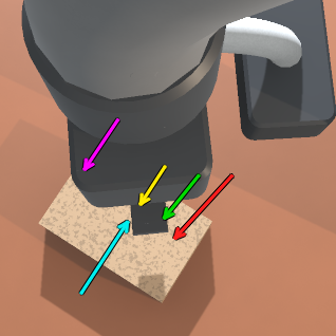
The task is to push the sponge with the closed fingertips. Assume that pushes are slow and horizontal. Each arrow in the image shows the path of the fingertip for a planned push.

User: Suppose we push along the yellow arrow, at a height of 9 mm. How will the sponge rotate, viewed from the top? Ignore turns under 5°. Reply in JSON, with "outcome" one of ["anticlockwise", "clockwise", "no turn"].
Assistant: {"outcome": "no turn"}
